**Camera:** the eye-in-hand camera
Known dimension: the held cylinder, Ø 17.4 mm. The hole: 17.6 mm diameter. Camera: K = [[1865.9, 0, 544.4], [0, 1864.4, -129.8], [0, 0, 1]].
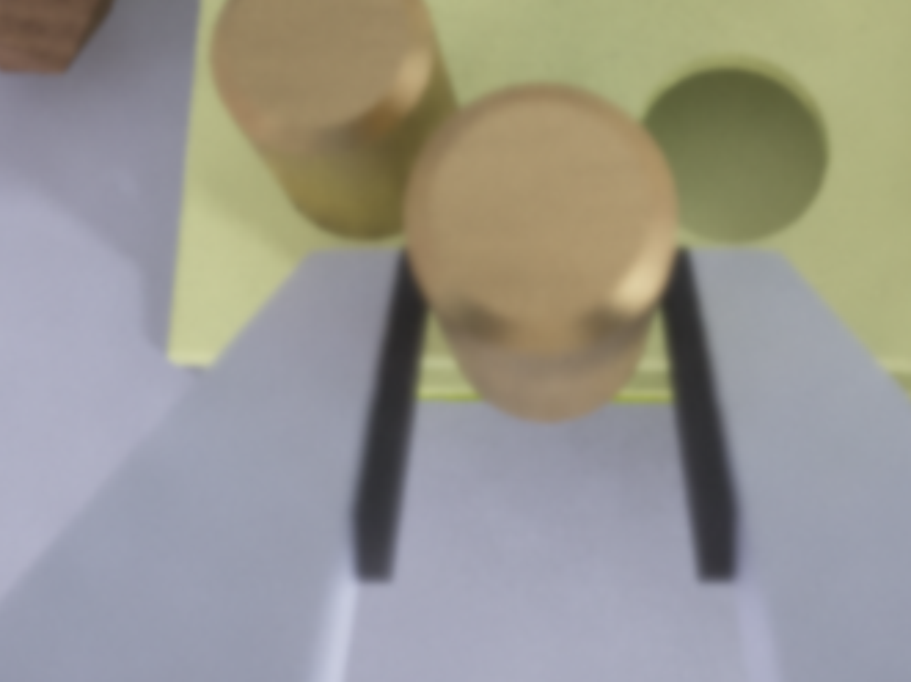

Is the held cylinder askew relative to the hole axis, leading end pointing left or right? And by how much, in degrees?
2° left

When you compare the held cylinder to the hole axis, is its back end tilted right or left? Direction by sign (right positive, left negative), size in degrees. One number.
2

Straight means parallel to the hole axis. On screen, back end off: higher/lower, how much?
Lower, 2°

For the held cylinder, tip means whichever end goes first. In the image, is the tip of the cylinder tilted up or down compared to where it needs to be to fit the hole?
up

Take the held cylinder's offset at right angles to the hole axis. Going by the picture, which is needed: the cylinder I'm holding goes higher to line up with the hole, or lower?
higher

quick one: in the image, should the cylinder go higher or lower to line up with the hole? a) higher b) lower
a
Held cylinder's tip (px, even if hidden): (547, 320)
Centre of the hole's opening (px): (731, 146)
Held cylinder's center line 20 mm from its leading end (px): (545, 281)
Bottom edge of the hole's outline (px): (735, 243)
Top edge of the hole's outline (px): (727, 53)
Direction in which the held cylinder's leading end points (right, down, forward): [0.01, 0.37, 0.93]
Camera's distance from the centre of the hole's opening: 17.1 cm
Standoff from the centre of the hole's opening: 1.9 mm
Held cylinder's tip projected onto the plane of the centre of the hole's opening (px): (548, 324)
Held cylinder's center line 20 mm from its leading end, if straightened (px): (536, 273)
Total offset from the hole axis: 22.8 mm
